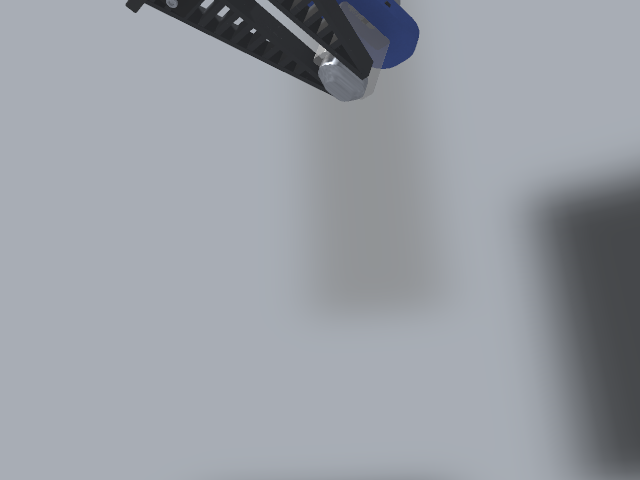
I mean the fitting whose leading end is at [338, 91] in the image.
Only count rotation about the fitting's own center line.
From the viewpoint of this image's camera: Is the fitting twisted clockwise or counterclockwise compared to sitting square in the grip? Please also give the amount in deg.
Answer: 0 degrees
